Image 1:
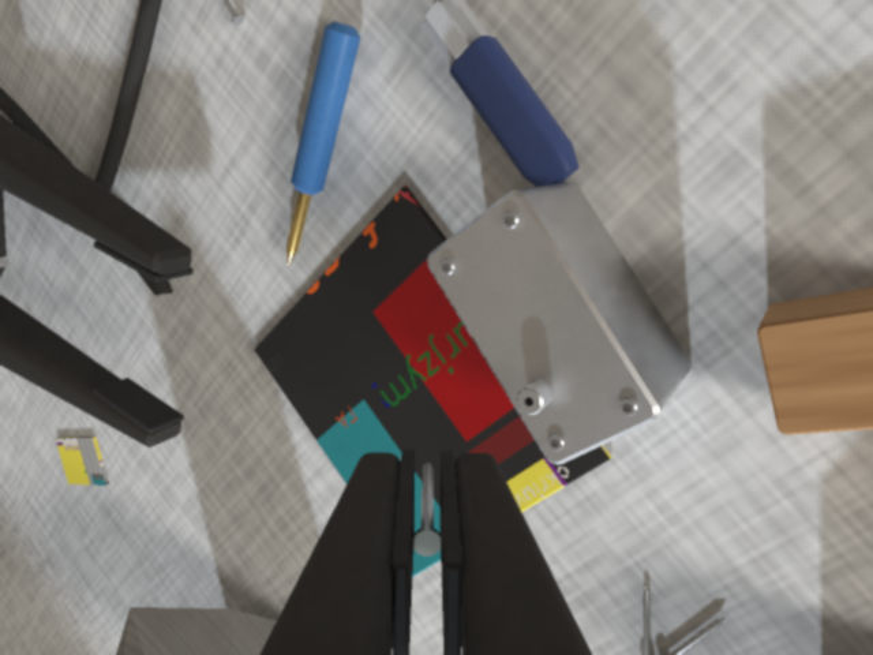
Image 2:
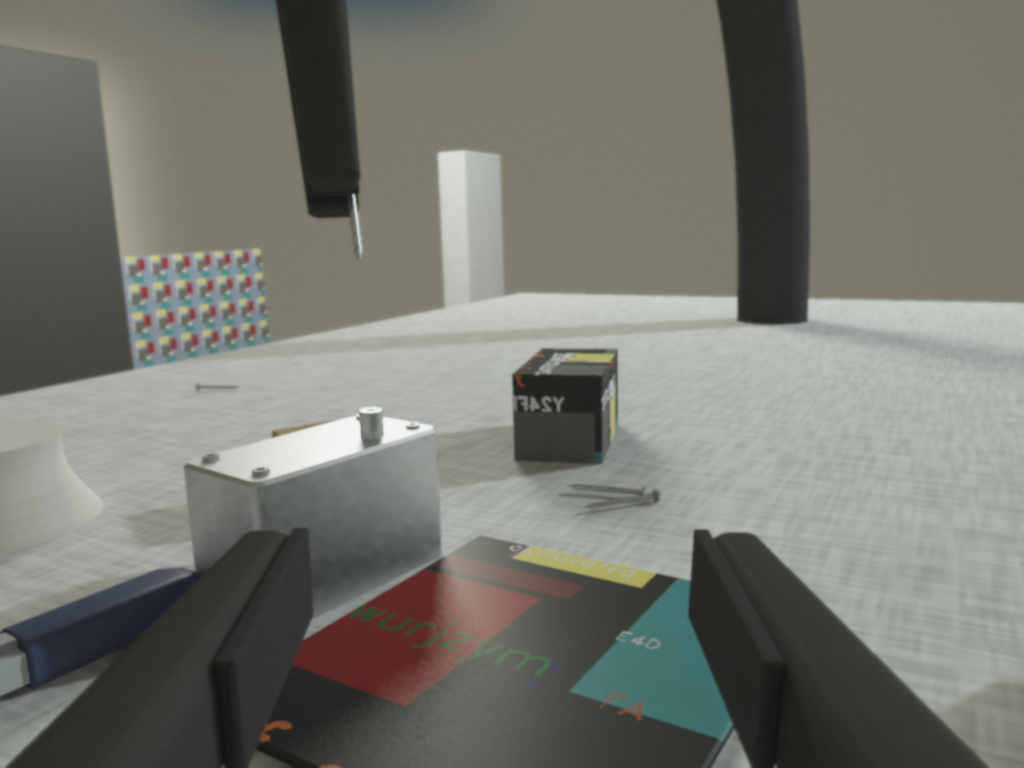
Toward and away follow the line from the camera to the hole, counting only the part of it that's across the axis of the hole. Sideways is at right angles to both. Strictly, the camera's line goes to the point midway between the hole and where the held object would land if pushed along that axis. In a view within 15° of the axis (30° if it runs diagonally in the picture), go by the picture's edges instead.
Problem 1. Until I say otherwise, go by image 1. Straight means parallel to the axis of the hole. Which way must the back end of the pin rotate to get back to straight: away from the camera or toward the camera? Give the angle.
Away from the camera, 23°
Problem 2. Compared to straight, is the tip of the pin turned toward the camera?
No
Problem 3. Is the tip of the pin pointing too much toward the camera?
No
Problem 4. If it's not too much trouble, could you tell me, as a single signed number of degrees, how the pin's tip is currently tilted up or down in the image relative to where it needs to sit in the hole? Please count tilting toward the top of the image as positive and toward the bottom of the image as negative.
+20°
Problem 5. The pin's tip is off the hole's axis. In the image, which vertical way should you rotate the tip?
Down
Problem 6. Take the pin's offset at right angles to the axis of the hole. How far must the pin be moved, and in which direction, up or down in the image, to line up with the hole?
3.0 mm down
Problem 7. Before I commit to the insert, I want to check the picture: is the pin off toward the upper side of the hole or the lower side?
It's off toward the upper side in the picture.
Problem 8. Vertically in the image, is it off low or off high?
High
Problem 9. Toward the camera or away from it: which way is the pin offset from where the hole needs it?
Away
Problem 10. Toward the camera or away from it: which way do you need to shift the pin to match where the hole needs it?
Toward
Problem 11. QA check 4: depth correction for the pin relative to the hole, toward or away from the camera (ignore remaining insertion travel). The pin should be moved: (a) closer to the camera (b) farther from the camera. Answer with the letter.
a
